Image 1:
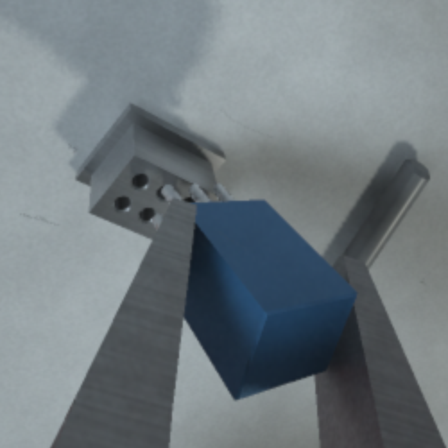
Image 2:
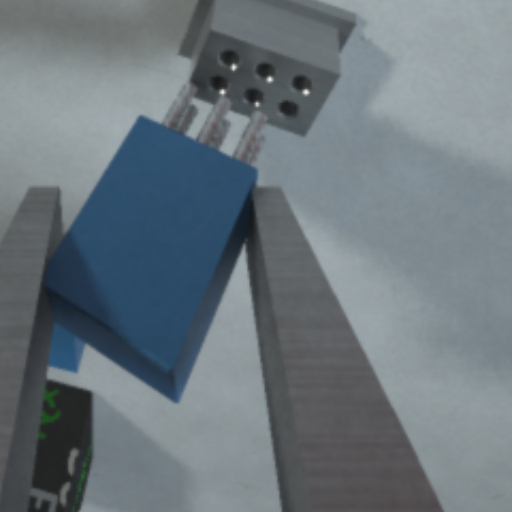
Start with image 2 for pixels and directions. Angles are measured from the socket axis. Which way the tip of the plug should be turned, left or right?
It should be turned to the left.

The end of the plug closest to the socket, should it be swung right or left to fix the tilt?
It should be swung left.

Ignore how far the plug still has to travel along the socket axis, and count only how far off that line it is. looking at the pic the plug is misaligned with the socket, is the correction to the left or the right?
to the right

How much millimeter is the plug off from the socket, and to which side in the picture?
4 mm to the left

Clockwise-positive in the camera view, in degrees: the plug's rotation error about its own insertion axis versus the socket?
-15.7°

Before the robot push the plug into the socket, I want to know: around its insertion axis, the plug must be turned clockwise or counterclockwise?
Clockwise

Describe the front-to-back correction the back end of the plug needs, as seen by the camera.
Leaning toward the camera

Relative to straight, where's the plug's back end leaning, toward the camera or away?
It's leaning away from the camera.

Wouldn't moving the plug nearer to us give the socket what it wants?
Yes
